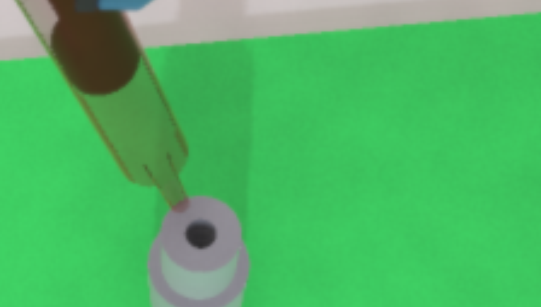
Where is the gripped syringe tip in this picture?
(179, 203)
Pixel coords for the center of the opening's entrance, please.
(200, 233)
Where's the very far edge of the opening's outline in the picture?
(201, 219)
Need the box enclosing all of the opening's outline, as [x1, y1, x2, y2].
[185, 219, 216, 248]
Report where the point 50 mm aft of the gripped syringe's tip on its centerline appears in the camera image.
(87, 33)
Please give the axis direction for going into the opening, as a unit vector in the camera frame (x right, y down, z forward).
[0.16, 0.30, 0.94]
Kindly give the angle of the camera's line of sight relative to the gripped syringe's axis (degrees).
24 deg
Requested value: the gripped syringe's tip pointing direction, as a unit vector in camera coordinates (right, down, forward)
[0.35, 0.35, 0.87]
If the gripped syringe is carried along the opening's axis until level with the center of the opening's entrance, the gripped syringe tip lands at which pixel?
(179, 204)
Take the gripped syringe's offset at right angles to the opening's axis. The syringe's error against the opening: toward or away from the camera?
Away
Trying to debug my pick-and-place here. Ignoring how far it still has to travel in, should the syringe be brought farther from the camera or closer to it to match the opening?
Closer
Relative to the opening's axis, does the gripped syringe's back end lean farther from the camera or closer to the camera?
farther
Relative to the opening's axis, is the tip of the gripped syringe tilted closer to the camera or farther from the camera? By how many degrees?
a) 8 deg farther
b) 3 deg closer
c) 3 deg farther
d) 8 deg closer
b
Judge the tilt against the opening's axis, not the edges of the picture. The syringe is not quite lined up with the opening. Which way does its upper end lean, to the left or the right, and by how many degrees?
To the left, 11°
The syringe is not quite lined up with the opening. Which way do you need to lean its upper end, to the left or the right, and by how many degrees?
To the right, 11°
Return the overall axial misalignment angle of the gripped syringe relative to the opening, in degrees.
12 deg
